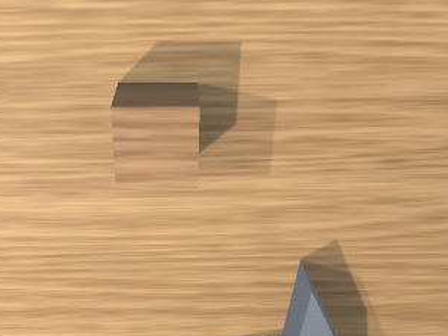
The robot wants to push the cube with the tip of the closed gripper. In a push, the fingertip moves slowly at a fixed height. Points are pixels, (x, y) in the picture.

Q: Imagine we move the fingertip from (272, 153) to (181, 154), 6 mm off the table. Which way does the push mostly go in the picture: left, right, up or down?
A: left

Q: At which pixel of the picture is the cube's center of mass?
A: (157, 134)

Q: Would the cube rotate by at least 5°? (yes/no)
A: yes
